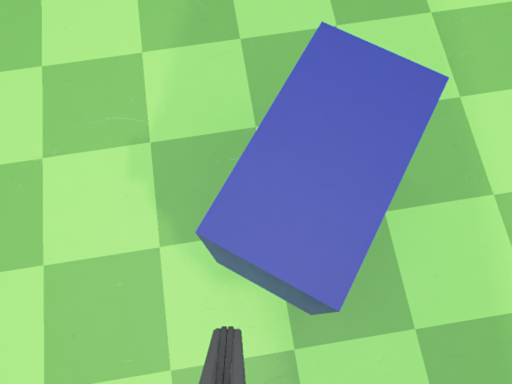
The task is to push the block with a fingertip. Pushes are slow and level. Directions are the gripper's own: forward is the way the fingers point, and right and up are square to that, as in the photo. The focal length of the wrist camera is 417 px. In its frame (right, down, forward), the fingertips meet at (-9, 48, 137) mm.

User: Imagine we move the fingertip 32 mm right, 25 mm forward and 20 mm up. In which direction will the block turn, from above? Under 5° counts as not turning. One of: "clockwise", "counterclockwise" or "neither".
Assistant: counterclockwise
